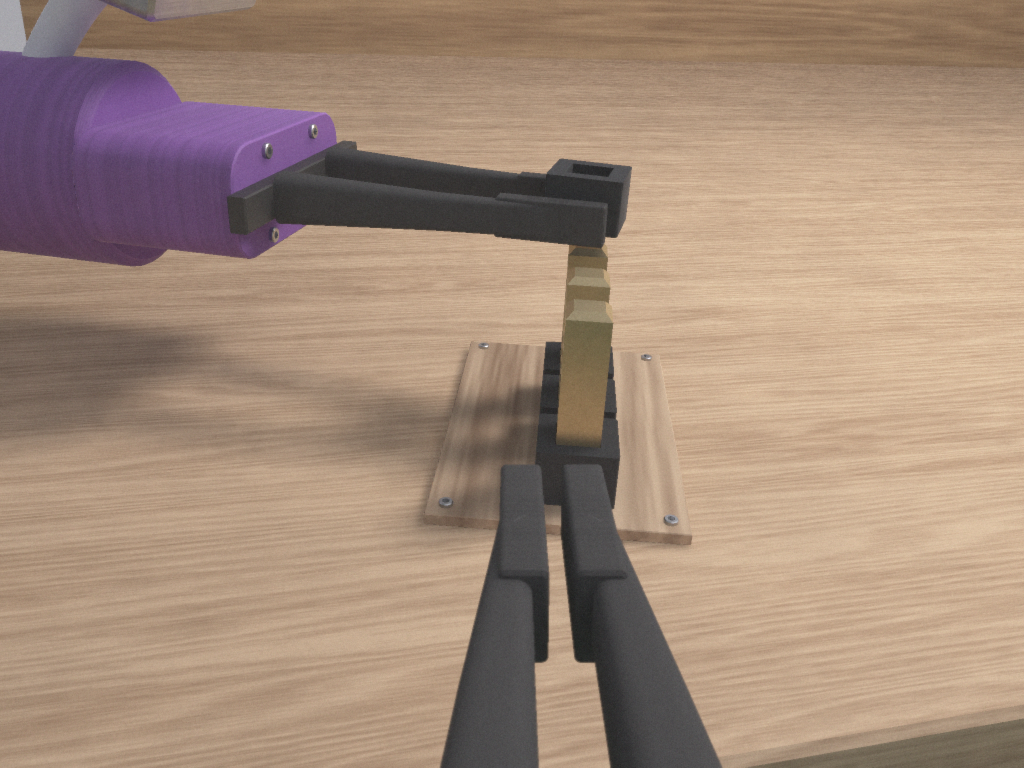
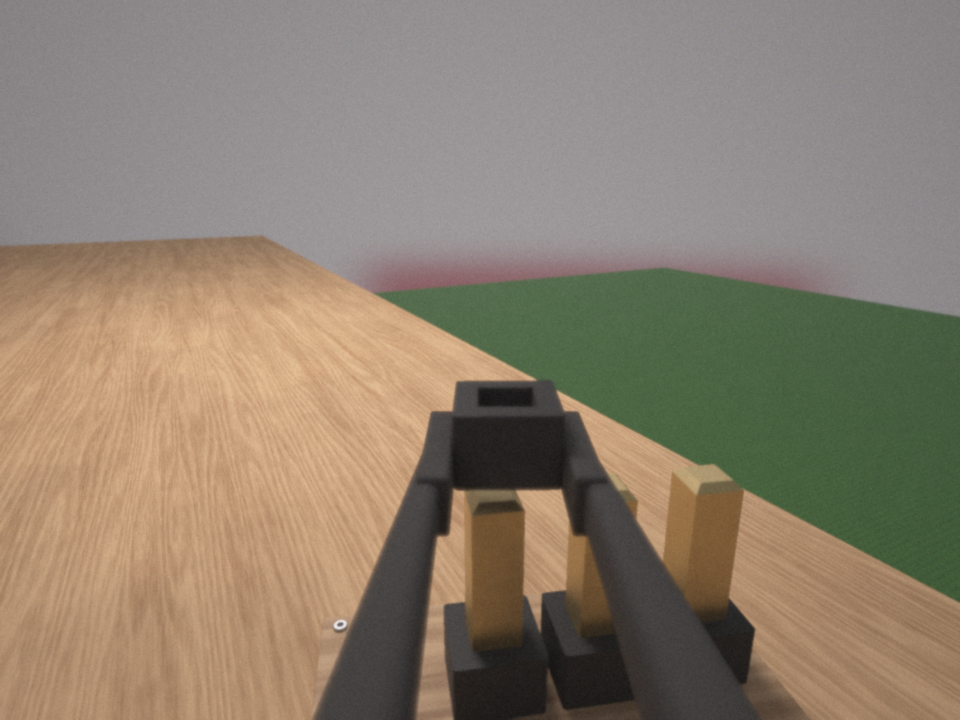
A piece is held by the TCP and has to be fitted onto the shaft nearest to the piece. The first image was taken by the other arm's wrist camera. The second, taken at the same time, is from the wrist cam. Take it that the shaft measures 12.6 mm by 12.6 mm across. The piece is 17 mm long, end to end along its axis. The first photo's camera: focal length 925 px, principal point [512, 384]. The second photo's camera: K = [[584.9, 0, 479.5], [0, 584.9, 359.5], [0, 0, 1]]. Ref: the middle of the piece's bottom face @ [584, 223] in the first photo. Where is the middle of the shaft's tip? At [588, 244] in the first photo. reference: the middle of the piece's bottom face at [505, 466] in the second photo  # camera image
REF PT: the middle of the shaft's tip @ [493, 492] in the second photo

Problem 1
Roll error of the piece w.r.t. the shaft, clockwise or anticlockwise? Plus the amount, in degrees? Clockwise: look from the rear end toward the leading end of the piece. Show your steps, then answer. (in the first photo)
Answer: Across its leading end, its midline runs from [548, 219] to [621, 228]
Matched to the shaft, that would run from [548, 221] to [622, 226]
So it's rolled about 9° clockwise
Answer: 9° clockwise
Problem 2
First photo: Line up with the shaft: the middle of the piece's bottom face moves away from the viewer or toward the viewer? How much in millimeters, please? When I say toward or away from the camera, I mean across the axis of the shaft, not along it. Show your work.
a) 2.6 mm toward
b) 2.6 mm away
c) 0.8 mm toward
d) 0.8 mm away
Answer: The first photo: leading end at [584, 223], shaft at [588, 244]
The second photo: leading end at [505, 466], shaft at [493, 492]
Let g be the gap along the axis, d the offset away from the first photo's camera, and s the offset to the right in the first photo
s ≈ -1.8 mm
In the first photo it looks 6.4 mm out along the axis: 0.96 g + 0.29 d = 6.4
In the second photo it looks 2.9 mm across the axis (right is positive): -0.99 d - 0.16 s = 2.9
Solving: g = 7.5 mm, d = -2.6 mm
Answer: b
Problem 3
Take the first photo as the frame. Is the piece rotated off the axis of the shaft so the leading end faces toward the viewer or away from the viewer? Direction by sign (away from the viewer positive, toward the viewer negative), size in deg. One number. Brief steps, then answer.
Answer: Leading end at [584, 223]
10 mm back along its center line: [588, 192]
If it were straight, that would be at [587, 192]
The difference has a component of 0.0 px away from the viewer
At about 0.8 px/mm, that's 0.0 / 0.8 = 0.0 mm
Its rear end leans asin(0.0 / 10) = 0° that way
Answer: 0
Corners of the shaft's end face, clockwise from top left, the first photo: [575, 239], [601, 241], [602, 249], [575, 247]
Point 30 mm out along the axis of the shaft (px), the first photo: [596, 150]
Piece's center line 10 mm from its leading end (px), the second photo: [506, 426]
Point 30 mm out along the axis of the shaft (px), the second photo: [493, 372]
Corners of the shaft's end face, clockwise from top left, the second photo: [472, 484], [507, 481], [515, 499], [478, 502]
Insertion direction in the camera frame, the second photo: [0.00, 0.96, 0.29]
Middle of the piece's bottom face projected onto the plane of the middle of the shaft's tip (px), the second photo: [505, 495]
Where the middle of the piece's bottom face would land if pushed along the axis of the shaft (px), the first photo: [583, 246]
